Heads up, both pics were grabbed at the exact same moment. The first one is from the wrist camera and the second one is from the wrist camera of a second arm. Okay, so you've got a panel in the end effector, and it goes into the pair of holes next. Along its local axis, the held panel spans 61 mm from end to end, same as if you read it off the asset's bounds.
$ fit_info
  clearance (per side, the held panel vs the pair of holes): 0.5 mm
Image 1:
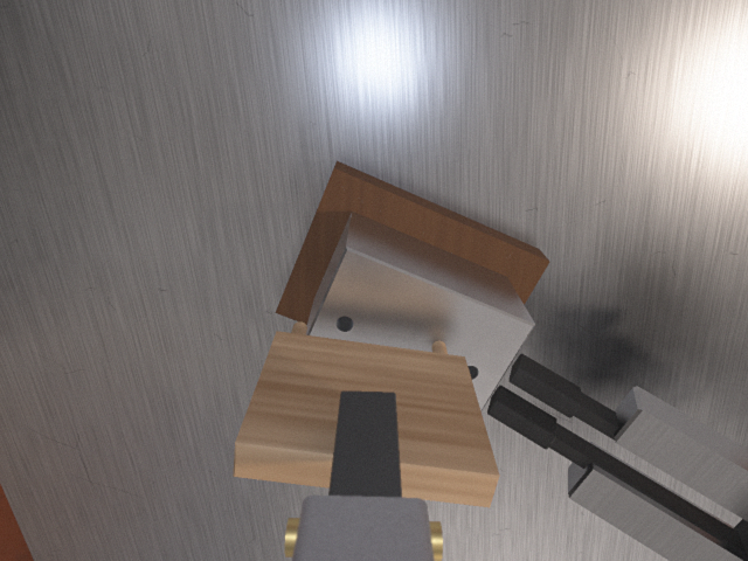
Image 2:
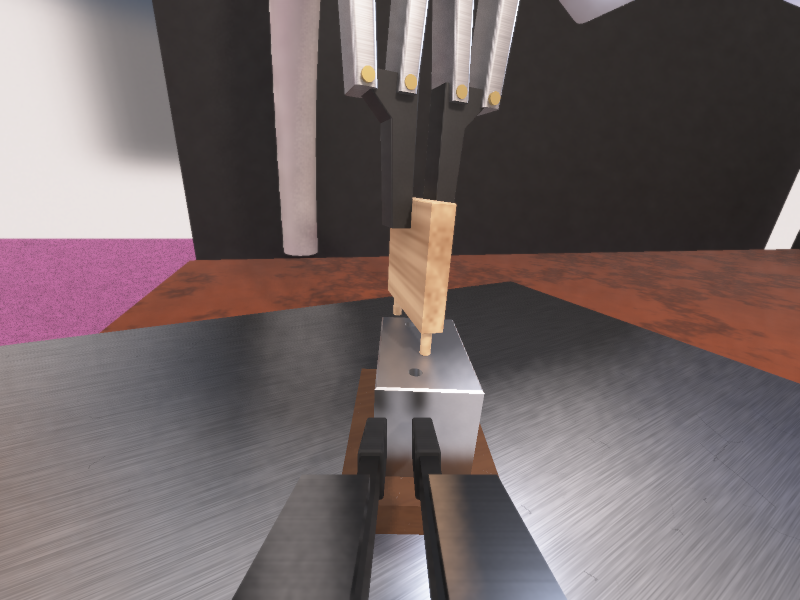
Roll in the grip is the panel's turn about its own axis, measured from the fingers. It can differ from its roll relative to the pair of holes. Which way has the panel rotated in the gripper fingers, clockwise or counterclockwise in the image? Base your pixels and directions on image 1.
Clockwise

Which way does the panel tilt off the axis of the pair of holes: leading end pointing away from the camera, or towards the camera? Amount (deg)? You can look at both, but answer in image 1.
0.0 degrees

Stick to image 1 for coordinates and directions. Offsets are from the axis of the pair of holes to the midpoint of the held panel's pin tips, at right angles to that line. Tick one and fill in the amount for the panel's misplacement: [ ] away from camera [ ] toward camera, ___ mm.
Toward camera, 5 mm

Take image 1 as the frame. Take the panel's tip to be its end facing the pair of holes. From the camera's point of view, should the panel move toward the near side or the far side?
Toward the far side.

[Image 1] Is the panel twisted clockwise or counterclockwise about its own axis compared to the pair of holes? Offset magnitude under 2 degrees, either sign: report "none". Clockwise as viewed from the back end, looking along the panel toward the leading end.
counterclockwise
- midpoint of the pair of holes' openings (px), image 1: x=408, y=348
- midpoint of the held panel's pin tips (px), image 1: x=369, y=336
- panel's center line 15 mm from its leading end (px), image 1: x=369, y=361
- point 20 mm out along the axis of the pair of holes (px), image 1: x=412, y=384
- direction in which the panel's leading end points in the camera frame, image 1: [0.01, -0.38, 0.92]
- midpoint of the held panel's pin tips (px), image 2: x=409, y=331
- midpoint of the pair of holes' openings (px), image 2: x=412, y=344
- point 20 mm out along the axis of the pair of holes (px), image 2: x=415, y=302
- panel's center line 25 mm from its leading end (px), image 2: x=412, y=282
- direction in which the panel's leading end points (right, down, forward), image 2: [-0.05, 0.94, 0.34]
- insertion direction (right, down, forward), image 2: [-0.05, 0.94, 0.34]
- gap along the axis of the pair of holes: 0 mm
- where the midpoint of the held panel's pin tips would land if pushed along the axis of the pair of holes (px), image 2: x=409, y=332
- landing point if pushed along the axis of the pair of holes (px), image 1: x=369, y=336
